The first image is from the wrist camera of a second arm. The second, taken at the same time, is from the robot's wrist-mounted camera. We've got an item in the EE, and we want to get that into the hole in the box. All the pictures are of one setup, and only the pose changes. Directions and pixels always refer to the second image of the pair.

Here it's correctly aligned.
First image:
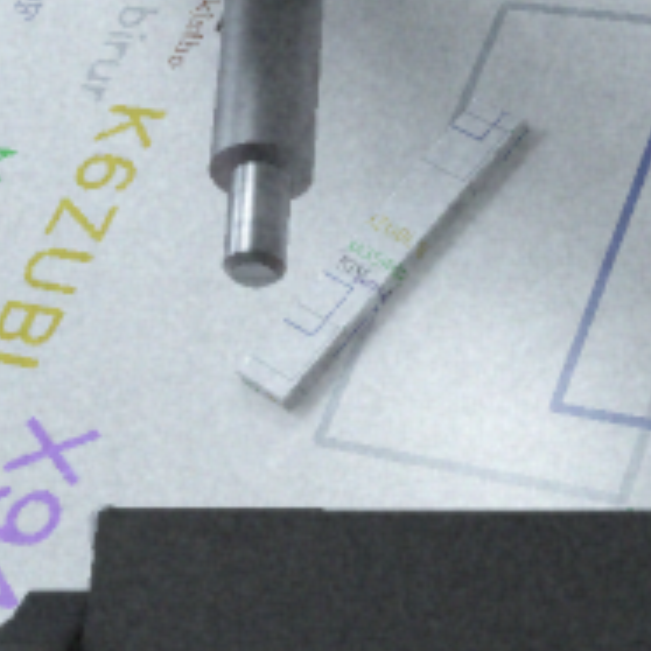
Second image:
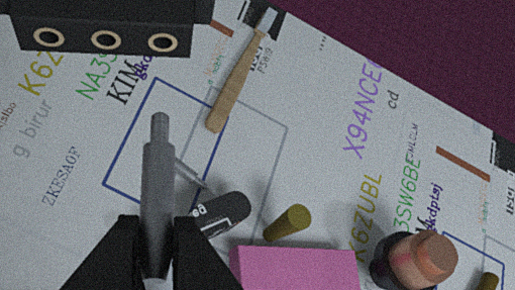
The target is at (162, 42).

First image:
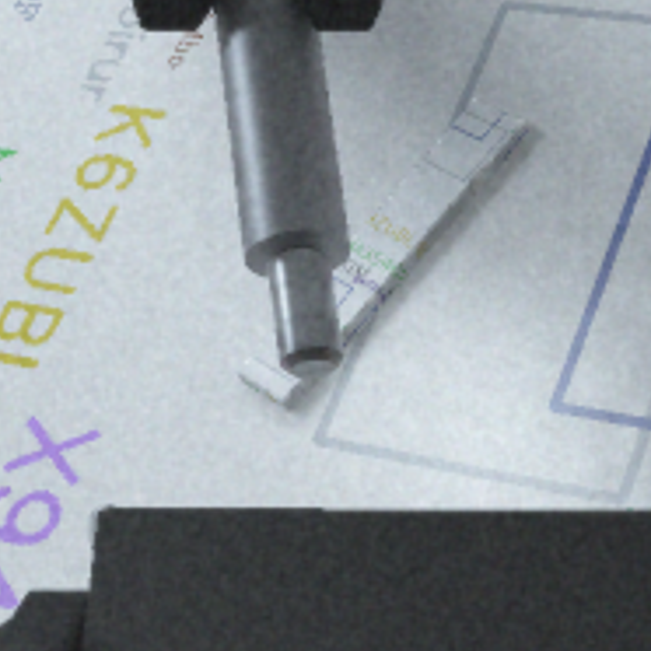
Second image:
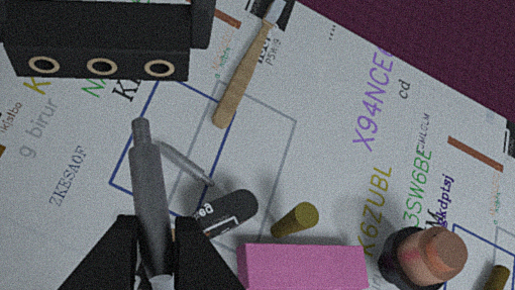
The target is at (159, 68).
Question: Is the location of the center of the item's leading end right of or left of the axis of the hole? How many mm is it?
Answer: 5.4 mm left

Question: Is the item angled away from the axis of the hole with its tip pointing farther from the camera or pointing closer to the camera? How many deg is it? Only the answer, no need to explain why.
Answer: 7 deg farther

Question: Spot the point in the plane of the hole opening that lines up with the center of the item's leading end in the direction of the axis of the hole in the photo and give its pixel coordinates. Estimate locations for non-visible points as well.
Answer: (142, 69)

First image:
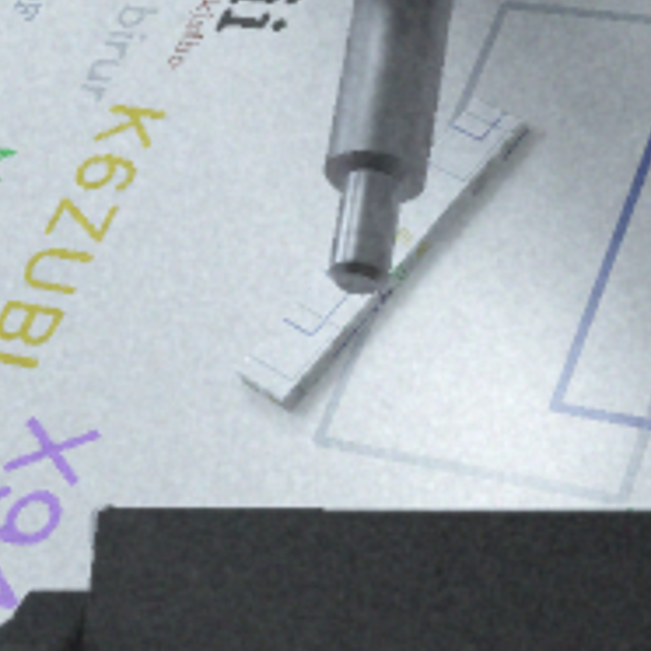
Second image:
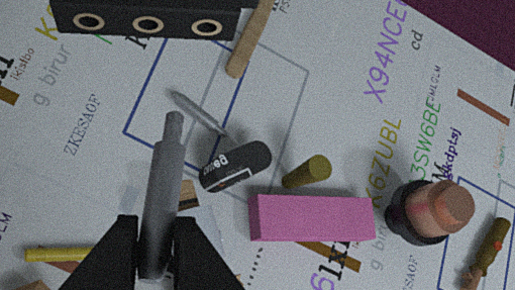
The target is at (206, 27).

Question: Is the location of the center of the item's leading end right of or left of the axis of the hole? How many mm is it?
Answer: 8.9 mm left

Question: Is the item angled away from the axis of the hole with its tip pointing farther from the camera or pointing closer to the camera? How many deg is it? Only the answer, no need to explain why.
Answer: 6 deg farther

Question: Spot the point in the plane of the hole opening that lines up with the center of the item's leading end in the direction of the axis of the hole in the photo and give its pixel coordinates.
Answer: (177, 30)

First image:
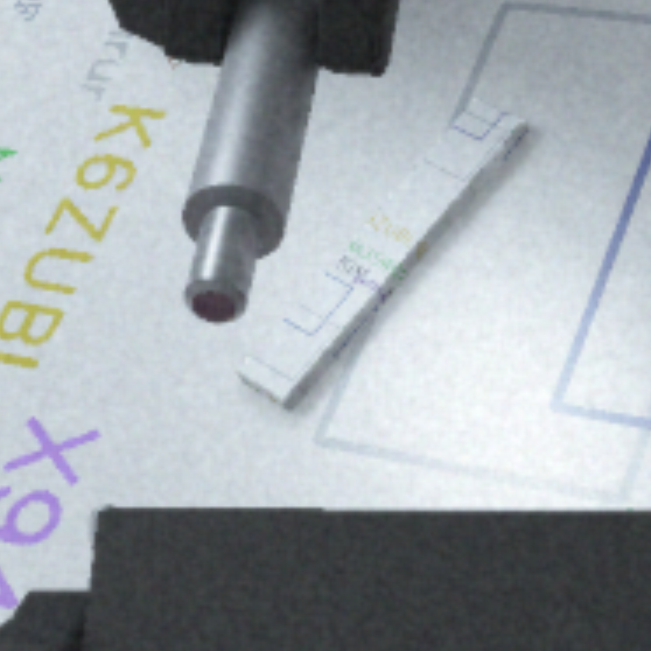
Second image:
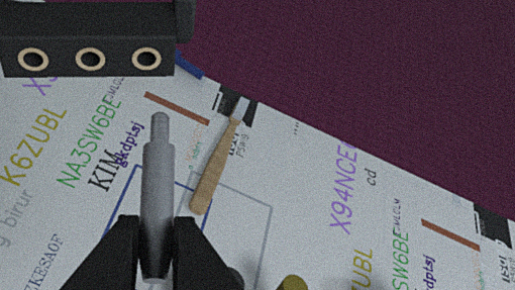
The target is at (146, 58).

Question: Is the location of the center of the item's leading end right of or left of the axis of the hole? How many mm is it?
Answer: 3.3 mm right

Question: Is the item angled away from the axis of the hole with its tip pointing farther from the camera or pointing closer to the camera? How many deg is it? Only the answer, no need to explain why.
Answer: 13 deg closer

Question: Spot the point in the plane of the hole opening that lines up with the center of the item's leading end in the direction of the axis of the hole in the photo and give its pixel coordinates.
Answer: (157, 61)
